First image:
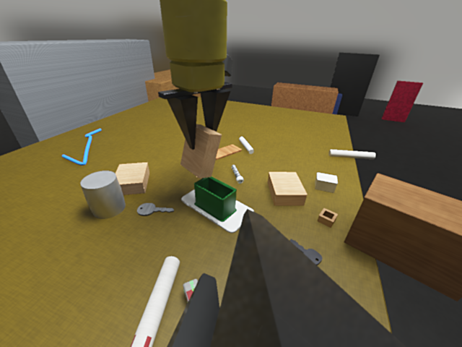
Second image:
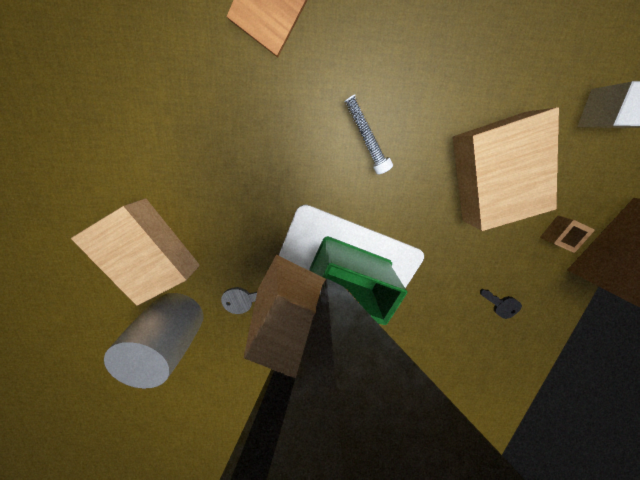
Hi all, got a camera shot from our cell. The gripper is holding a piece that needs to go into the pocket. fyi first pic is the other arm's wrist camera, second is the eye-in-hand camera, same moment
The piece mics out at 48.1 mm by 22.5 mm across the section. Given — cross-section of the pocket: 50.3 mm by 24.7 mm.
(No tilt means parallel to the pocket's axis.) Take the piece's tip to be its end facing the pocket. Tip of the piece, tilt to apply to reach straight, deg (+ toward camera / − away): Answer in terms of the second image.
14°
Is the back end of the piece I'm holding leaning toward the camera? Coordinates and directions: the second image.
Yes.
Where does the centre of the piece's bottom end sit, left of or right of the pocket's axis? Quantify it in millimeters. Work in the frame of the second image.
Left, 34 mm
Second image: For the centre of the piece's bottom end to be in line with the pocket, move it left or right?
Right
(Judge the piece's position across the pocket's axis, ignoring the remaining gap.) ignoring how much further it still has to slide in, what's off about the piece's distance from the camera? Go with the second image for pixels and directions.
it's too close
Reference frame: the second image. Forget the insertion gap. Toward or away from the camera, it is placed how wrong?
Too much toward the camera
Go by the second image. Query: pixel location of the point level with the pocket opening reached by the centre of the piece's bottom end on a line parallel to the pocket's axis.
x=304, y=279
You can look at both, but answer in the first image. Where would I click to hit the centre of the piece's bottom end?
x=195, y=170
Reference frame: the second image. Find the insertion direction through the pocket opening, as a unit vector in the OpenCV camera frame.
[-0.01, -0.36, 0.93]
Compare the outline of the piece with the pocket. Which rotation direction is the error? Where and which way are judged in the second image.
Clockwise
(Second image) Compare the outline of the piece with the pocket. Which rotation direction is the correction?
Counterclockwise
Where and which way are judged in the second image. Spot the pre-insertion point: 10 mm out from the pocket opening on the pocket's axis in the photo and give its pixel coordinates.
x=362, y=306
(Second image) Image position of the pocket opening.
x=359, y=296
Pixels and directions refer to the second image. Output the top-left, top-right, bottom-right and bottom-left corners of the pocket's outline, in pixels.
x=331, y=268, x=402, y=293, x=384, y=321, x=316, y=298
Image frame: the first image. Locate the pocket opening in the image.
x=215, y=186
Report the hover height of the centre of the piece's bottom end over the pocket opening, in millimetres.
11 mm
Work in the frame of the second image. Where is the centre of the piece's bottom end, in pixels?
x=303, y=289
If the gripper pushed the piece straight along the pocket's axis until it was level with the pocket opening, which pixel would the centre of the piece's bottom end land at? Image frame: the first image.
x=195, y=176
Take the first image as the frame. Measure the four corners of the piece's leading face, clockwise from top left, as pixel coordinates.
x=180, y=164, x=192, y=164, x=210, y=177, x=199, y=178
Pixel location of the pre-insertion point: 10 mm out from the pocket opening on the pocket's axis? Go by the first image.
x=214, y=180
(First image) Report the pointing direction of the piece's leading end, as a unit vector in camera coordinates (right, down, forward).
[-0.26, 0.90, 0.35]
